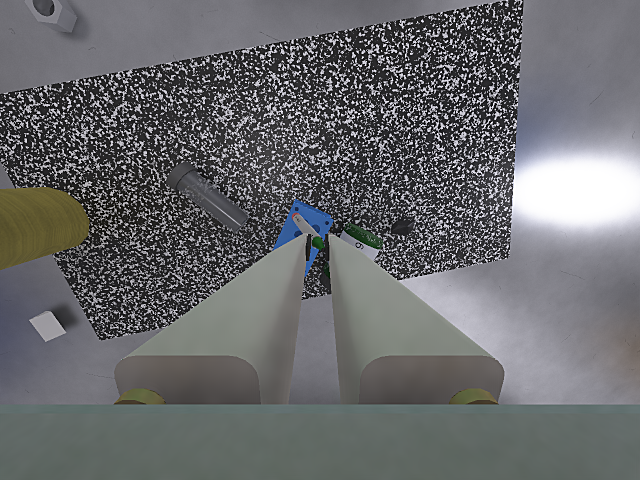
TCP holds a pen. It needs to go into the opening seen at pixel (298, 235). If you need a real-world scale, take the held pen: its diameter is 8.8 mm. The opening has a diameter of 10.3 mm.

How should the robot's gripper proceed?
Tilt the pen's back end 11° left, pivoting on its leading end. Shift the pen 2 mm right and 21 mm down in the image. Then slide it straight in.
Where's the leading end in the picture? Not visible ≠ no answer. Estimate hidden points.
[295, 216]
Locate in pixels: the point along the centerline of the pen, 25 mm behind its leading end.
[300, 221]
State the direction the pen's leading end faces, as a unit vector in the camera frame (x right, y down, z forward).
[-0.26, -0.29, 0.92]
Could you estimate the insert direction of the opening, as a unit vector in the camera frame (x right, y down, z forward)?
[-0.07, -0.27, 0.96]
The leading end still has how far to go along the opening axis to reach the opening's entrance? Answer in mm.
Unclear from nearly end-on: probably 0 to 17 mm. A look from the side would settle it.
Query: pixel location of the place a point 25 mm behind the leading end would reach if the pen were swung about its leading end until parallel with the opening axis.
[294, 221]
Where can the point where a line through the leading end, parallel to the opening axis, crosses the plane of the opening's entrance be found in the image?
[296, 215]
